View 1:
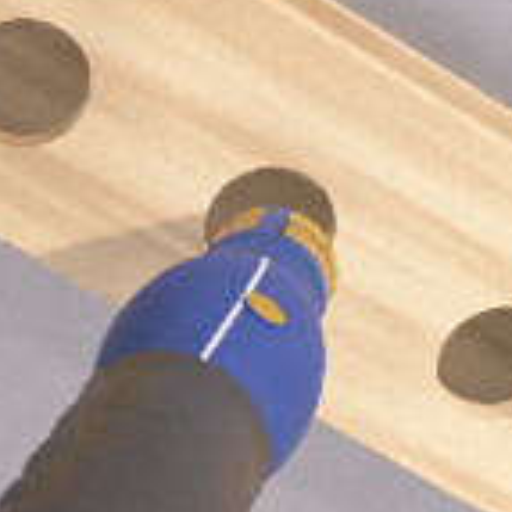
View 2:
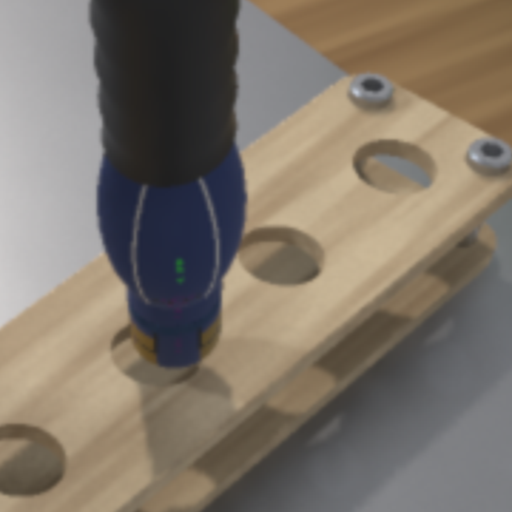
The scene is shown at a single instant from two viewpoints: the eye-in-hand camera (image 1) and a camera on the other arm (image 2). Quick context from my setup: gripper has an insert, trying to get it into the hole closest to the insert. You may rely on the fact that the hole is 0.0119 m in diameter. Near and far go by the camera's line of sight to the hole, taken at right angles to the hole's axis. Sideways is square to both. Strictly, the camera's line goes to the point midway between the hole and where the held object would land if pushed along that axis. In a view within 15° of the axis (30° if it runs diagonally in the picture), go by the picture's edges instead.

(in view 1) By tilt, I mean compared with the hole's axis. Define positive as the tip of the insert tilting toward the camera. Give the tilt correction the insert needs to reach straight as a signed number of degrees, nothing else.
13
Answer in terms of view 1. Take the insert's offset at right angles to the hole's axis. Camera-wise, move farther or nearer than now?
Nearer
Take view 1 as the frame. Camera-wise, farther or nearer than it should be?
Farther
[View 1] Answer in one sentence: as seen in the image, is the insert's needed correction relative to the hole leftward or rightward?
Its needed correction is rightward.
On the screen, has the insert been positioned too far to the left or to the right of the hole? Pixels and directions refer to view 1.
It has been positioned too far to the left.
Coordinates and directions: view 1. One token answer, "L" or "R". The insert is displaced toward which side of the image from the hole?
L
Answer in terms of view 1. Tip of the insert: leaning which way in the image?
Right
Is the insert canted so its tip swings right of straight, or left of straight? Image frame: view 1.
Right
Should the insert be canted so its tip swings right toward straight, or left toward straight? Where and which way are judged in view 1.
Left
